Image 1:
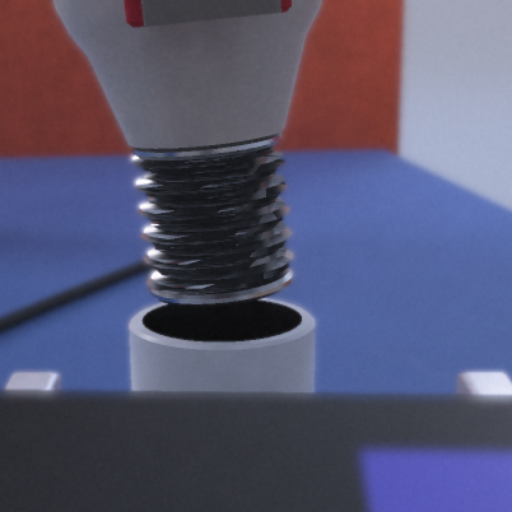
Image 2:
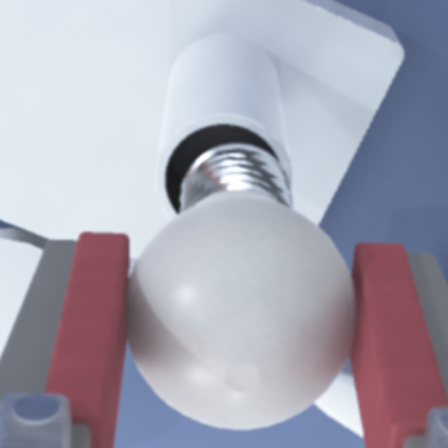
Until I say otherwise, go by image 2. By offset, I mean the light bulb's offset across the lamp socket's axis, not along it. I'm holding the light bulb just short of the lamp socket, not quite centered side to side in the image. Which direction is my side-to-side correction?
Leftward.
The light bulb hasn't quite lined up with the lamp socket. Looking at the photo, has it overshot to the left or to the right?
It has overshot to the right.
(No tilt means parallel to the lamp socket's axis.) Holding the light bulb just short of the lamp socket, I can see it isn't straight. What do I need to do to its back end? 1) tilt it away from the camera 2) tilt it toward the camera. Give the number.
2
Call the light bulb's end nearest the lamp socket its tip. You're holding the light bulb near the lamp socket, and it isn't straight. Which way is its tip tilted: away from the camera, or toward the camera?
toward
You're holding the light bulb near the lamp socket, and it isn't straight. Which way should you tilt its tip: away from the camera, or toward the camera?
away
